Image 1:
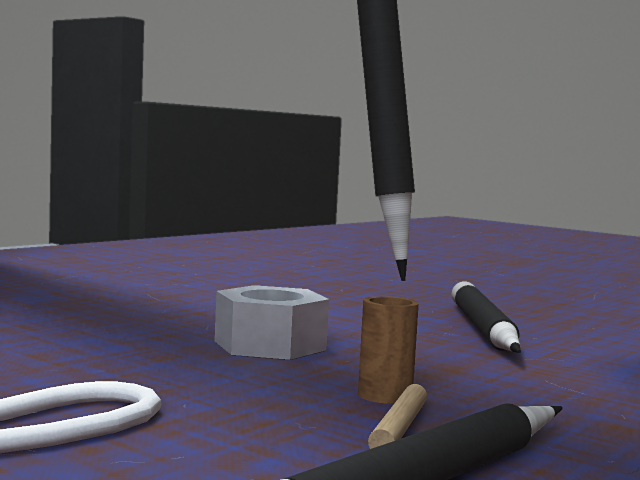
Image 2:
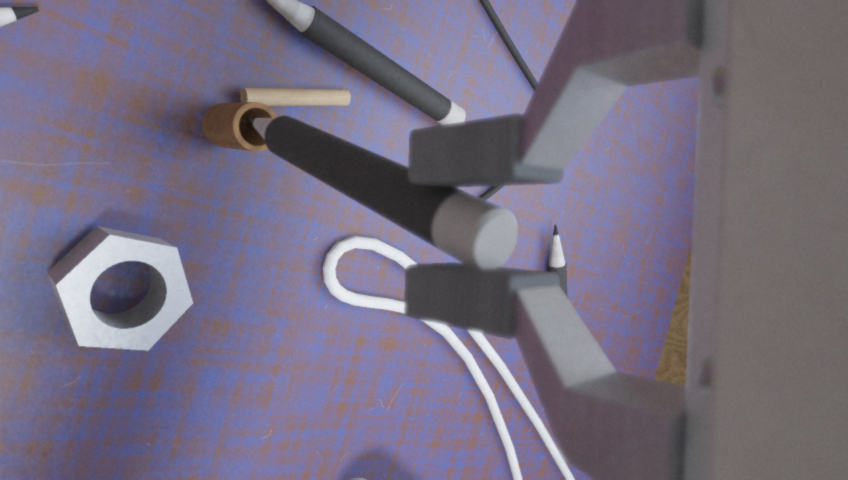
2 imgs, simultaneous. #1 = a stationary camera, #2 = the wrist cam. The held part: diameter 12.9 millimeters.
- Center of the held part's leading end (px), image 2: (251, 119)
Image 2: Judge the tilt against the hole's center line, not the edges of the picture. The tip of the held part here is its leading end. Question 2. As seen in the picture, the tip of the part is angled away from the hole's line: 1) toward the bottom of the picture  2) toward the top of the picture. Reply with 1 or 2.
2
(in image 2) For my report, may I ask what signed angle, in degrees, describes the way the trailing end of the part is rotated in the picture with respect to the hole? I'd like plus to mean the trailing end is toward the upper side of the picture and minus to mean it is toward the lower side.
-10°
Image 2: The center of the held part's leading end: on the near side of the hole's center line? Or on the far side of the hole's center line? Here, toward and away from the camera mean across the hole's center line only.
Near side
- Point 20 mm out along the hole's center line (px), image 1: (394, 239)
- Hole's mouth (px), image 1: (390, 301)
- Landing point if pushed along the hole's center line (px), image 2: (243, 119)
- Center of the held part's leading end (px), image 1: (403, 280)
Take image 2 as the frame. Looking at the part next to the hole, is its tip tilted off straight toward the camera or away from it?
Its tip is tilted off away from the camera.
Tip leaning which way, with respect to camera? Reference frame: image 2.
Away from the camera.
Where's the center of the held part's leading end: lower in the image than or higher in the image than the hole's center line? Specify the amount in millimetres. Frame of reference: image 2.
2.5 mm higher
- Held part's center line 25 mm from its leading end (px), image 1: (396, 204)
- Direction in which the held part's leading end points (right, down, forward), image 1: [0.09, 1.00, 0.01]
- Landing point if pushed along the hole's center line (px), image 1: (402, 299)
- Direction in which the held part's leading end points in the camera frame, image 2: [-0.59, -0.34, 0.73]
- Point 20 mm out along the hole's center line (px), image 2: (282, 128)
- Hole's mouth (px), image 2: (257, 127)
